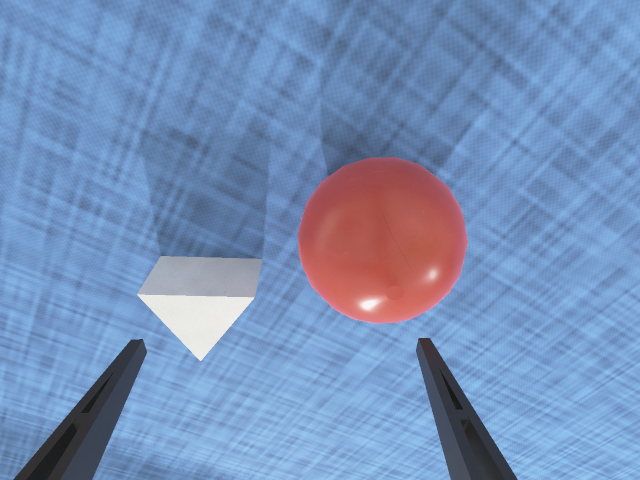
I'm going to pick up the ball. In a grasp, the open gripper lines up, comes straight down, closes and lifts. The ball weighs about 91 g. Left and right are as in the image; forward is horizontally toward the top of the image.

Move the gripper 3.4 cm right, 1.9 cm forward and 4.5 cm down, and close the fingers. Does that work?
Yes.

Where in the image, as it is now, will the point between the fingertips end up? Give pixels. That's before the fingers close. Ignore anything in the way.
(369, 227)
